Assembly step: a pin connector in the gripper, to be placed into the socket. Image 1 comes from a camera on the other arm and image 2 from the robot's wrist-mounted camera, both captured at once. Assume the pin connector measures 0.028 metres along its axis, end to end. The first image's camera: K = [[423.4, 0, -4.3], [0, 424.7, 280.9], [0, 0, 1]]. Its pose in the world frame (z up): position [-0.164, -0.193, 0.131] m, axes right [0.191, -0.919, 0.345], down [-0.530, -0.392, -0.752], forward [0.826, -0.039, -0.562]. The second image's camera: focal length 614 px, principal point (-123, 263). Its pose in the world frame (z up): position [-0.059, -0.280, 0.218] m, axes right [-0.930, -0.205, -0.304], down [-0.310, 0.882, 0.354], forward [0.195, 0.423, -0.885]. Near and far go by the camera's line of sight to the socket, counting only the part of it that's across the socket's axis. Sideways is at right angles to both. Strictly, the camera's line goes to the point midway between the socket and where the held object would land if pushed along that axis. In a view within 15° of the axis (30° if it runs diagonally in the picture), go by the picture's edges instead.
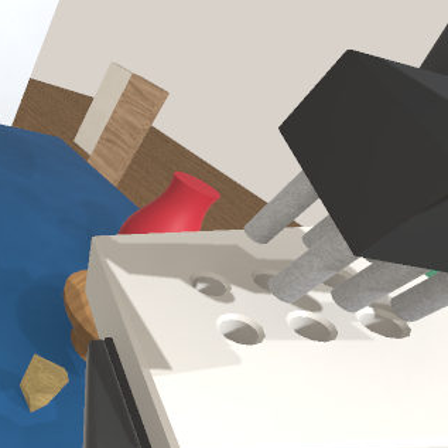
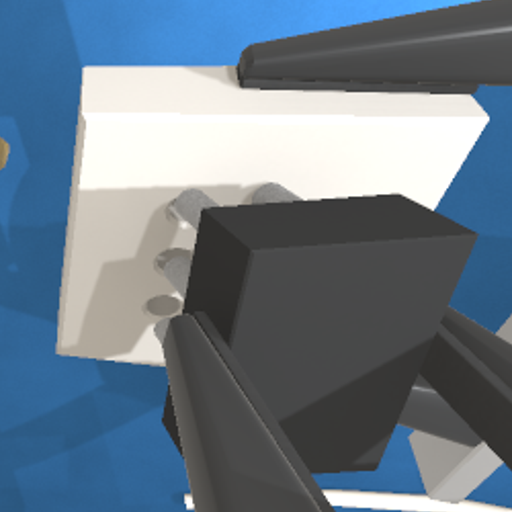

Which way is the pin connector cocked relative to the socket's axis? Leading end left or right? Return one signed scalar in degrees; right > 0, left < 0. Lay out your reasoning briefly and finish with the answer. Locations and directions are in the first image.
Leading end at (328, 270)
10 mm back along its center line: (383, 233)
If it were straight, that would be at (357, 220)
The difference has a component of 29.5 px right
At about 8.07 px/mm, that's 29.5 / 8.07 = 3.7 mm
Its back end leans asin(3.7 / 10) = 22° that way, so its leading end points left
Answer: -22
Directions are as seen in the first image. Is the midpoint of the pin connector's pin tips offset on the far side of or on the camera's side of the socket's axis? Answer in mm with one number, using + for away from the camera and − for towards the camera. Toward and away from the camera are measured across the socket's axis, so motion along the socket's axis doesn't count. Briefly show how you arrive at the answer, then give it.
The first image: leading end at (328, 270), socket at (290, 301)
The second image: leading end at (214, 266), socket at (212, 265)
Let g be the gap along the axis, d the offset away from the first image's camera, and s the offset to the right in the first image
s ≈ 2.6 mm
In the first image it looks 7.1 mm out along the axis: 0.83 g + 0.56 d - 0.01 s = 7.1
In the second image it looks 0.1 mm out along the axis: 0.69 g - 0.65 d - 0.32 s = 0.1
Solving: g = 5.6 mm, d = 4.5 mm
Answer: 4.5
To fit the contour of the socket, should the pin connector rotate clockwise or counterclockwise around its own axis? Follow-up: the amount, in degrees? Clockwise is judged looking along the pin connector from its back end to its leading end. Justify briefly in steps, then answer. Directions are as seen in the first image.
Across its leading end, its midline runs from (310, 237) to (349, 308)
Matched to the socket, that would run from (309, 237) to (349, 308)
So it's rolled about 1° clockwise
Answer: counterclockwise, 1°
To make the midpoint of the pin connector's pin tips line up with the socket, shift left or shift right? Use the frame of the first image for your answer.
left
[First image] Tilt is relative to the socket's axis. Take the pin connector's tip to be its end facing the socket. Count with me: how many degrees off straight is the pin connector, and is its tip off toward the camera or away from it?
2 degrees, away from the camera.
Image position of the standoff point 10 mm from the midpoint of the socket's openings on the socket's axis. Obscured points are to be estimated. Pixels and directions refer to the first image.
(315, 255)
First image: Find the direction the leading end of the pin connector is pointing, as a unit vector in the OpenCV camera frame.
[-0.22, 0.56, 0.80]
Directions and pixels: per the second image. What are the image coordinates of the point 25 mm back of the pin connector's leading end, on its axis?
(307, 358)
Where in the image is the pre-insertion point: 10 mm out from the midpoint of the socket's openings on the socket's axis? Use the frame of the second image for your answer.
(219, 307)
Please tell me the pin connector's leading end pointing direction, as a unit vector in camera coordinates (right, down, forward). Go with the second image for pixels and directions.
[0.00, -0.48, 0.88]
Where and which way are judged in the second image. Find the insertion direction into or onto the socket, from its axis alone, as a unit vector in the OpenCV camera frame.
[0.25, -0.68, 0.69]
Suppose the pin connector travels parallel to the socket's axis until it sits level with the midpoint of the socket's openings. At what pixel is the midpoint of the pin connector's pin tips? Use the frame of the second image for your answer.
(210, 244)
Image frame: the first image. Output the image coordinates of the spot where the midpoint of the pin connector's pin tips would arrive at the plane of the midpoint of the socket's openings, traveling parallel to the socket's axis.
(314, 295)
